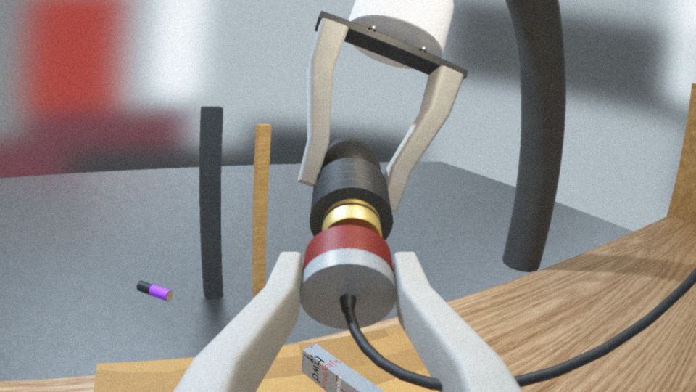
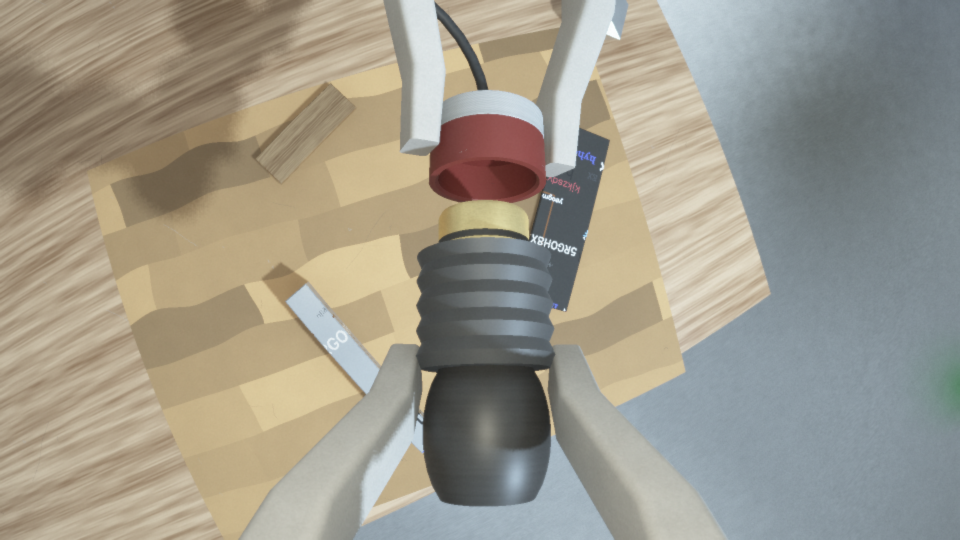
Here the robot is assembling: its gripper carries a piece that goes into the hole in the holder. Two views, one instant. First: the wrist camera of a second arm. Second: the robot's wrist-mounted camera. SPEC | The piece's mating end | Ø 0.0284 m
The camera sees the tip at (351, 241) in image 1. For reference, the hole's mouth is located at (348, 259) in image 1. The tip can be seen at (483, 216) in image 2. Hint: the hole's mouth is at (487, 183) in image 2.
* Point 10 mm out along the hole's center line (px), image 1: (348, 245)
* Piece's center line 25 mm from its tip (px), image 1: (350, 210)
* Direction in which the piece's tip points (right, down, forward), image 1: [0.01, 0.53, -0.84]
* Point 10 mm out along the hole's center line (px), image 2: (487, 211)
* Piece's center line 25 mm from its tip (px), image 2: (484, 293)
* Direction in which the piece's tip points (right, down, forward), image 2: [-0.01, -0.96, 0.26]
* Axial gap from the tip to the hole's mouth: 12.2 mm
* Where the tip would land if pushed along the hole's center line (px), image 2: (483, 181)
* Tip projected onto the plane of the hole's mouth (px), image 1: (352, 258)

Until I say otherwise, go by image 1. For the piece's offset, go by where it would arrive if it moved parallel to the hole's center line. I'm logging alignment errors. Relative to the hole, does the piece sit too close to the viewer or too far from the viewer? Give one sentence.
It sits too close to the viewer.

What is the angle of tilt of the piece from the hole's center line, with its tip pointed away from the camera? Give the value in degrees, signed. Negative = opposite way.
0

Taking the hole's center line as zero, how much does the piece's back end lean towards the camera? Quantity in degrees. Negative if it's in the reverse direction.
0

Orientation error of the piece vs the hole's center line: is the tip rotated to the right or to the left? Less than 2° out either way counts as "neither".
neither

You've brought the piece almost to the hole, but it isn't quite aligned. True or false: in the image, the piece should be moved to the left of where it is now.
True

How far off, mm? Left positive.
-1.8 mm

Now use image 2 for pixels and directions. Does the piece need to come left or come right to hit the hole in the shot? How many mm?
Right, 1.3 mm

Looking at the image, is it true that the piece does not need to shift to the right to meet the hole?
No
